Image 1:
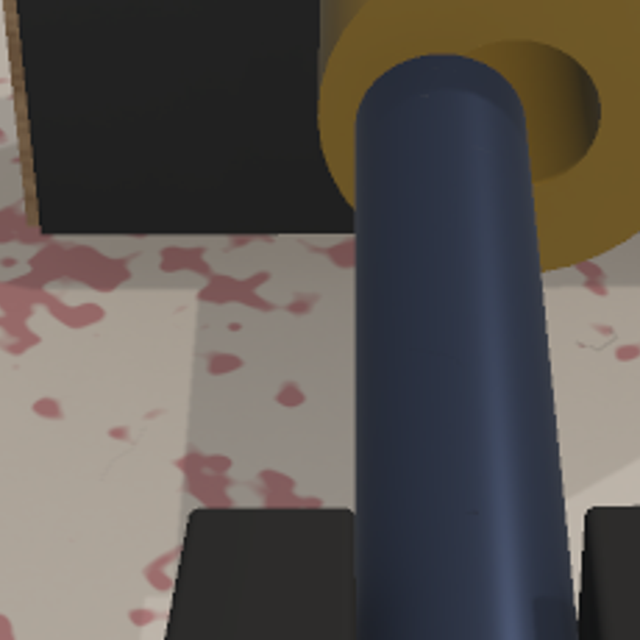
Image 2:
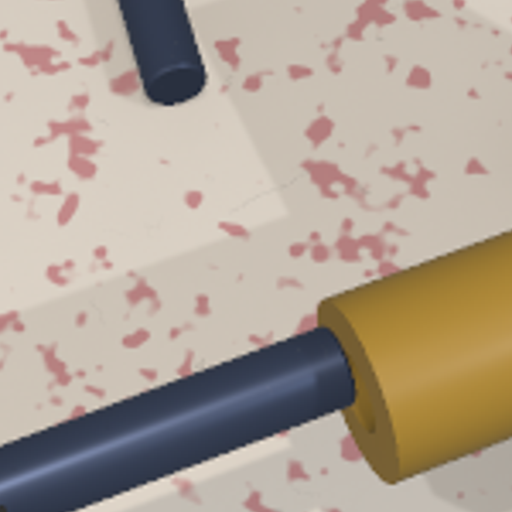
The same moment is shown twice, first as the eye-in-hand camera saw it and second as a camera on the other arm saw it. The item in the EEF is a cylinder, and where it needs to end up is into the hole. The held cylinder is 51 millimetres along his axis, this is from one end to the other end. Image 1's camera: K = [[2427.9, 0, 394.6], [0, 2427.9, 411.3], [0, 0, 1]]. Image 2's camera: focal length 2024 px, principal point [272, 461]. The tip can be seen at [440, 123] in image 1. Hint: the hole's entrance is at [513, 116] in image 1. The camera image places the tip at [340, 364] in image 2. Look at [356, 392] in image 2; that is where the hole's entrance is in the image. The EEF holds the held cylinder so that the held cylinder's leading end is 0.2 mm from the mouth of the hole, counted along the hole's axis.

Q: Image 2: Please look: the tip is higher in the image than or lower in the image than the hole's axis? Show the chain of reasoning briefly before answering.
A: Tip at [340, 364], hole at [356, 392]
Gap along the axis ≈ 0.2 mm
Pushed straight in, it lands at [341, 364]
Its miss has a component of 32.0 px toward the top of the picture
Scale that way ≈ 8.71 px/mm
Offset = 32.0 / 8.71 = 3.7 mm
So: higher

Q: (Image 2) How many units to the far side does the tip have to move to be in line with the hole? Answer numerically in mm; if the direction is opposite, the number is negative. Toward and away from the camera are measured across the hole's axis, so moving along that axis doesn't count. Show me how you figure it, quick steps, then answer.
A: Image 2: tip at [340, 364], hole at [356, 392]
Image 1: tip at [440, 123], hole at [513, 116]
Let g be the gap along the axis, d the offset away from image 2's camera, and s the offset downward in image 2
s ≈ -3.7 mm
In image 2 it looks 0.7 mm out along the axis: 0.97 g + 0.23 d = 0.7
In image 1 it looks 0.0 mm out along the axis: 0.53 g + 0.72 d + 0.45 s = 0.0
Solving: g = 0.2 mm, d = 2.2 mm
So: -2.2

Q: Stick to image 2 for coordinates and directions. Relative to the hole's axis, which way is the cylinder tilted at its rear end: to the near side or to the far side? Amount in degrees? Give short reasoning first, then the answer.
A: If it were straight, the cylinder would be seen about 77° from end-on
It's seen about 77° from end-on
Its rear end leans 77 - 77 = 0°
So: 0 degrees
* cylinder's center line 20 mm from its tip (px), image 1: [450, 332]
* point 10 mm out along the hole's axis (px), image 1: [522, 213]
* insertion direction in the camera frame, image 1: [-0.01, -0.63, 0.78]
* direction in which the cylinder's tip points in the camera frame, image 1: [-0.01, -0.63, 0.78]
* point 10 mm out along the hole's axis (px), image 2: [276, 422]
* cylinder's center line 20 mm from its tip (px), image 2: [179, 425]
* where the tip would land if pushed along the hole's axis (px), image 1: [440, 122]
